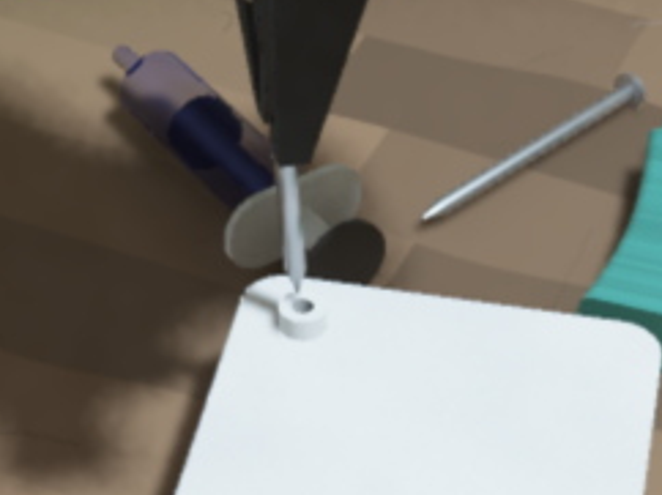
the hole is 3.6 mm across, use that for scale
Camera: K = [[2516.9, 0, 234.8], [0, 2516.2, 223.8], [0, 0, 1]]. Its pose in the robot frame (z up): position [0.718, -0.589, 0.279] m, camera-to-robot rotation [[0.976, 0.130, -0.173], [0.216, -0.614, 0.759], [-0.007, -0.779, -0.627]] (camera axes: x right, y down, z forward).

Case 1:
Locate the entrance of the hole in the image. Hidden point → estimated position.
(302,306)

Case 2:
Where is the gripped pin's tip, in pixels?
(298,293)

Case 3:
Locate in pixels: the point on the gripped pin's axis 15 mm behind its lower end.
(289,216)

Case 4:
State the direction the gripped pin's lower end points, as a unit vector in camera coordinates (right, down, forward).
[0.10, 0.79, 0.60]

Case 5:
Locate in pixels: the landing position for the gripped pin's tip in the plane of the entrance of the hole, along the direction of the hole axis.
(298,299)

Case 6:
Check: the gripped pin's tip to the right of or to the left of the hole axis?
left

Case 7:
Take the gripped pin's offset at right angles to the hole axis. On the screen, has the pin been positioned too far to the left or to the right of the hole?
It has been positioned too far to the left.

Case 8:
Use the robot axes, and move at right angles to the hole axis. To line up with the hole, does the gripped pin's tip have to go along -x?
no

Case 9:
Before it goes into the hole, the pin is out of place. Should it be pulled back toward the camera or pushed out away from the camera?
Pulled back

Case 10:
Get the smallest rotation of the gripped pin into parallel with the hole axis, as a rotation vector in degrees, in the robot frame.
[1, 5, 0]

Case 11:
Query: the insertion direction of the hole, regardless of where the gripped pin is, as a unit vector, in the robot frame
[0.00, 0.00, -1.00]

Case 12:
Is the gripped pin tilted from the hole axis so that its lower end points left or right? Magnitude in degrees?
right, 5°

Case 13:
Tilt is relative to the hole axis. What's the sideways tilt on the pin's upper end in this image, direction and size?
Left, 5°

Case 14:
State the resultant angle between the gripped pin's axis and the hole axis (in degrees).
5°

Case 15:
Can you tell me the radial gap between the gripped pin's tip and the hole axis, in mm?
1.7 mm
